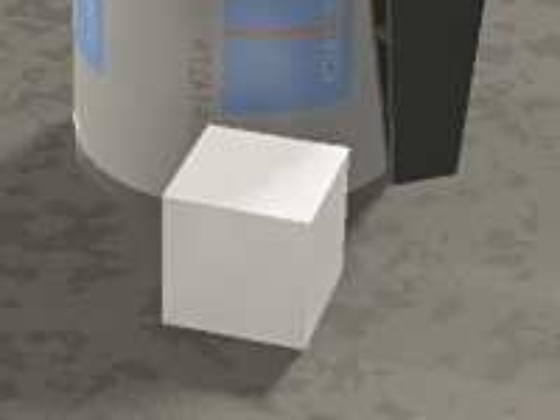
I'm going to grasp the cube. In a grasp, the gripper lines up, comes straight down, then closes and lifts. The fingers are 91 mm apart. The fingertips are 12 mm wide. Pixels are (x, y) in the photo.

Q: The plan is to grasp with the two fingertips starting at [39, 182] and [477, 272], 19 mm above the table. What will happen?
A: It's held firmly, and lifts cleanly.
